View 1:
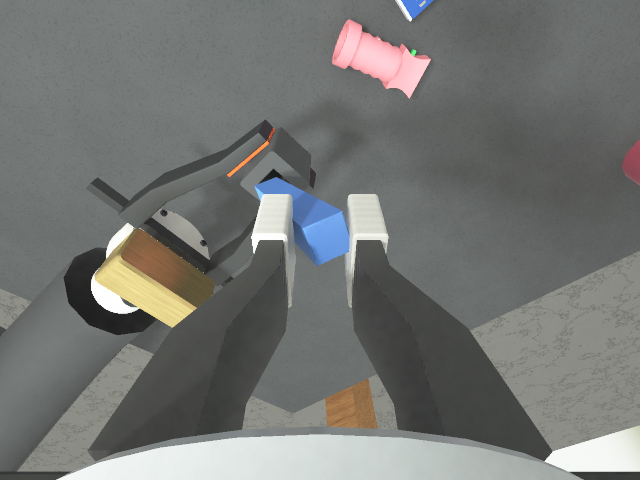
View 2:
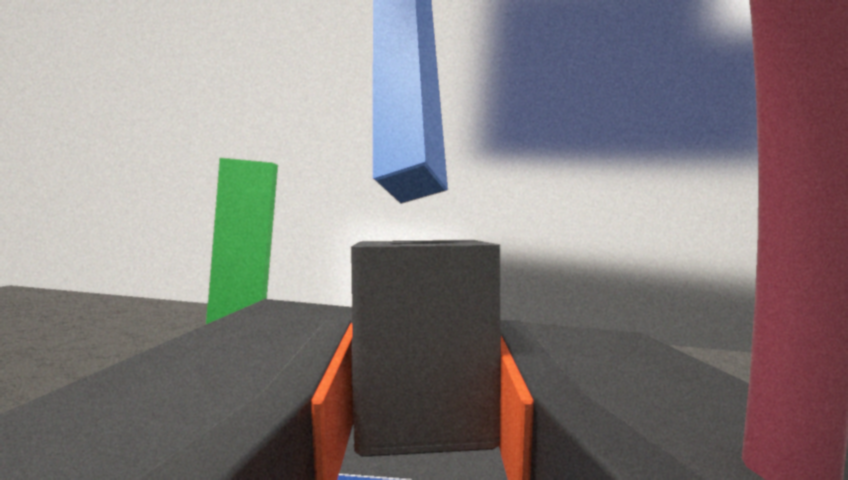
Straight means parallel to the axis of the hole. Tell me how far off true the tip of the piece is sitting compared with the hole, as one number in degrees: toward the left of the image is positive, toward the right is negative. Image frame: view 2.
-2°

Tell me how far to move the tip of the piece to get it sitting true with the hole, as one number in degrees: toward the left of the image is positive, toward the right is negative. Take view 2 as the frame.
2°

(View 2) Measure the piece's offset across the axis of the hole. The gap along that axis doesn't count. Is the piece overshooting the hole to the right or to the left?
left

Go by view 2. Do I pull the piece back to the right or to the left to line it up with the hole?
right

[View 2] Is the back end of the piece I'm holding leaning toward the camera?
No.

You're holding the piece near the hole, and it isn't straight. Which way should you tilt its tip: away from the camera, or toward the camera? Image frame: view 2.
away

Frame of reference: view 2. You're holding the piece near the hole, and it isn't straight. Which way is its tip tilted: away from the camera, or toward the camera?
toward
